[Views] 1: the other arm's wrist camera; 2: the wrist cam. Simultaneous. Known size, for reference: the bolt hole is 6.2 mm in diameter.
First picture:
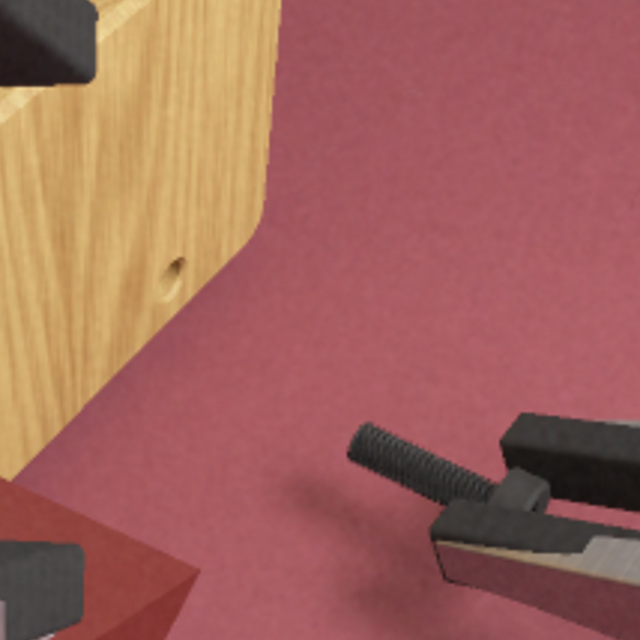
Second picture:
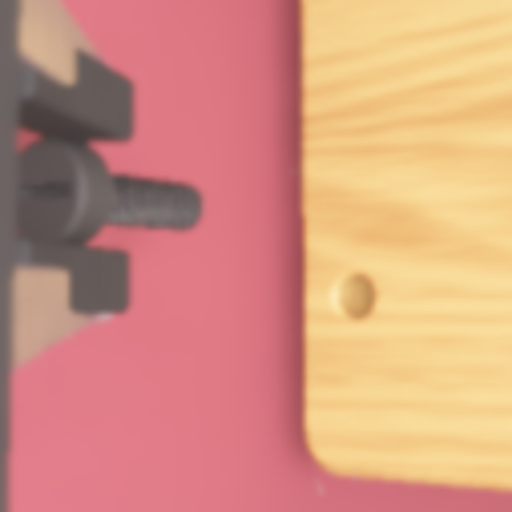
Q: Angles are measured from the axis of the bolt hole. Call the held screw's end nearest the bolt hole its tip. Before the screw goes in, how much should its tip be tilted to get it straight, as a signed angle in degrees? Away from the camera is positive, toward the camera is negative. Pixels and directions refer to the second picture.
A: -4°
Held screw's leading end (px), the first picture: (358, 441)
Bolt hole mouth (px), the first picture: (171, 280)
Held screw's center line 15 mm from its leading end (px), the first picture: (458, 488)
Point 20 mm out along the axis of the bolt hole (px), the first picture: (286, 340)
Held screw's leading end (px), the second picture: (185, 207)
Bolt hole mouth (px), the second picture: (353, 296)
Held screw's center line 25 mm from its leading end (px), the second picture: (44, 192)
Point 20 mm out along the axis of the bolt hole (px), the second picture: (270, 294)
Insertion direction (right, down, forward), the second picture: [0.67, 0.00, 0.74]
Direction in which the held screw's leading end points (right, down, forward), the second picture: [0.61, 0.00, 0.79]
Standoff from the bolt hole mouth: 38.0 mm
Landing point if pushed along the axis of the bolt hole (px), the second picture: (357, 223)
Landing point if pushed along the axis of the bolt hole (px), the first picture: (130, 318)

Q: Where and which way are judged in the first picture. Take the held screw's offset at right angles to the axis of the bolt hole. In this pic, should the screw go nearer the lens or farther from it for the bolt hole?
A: Farther
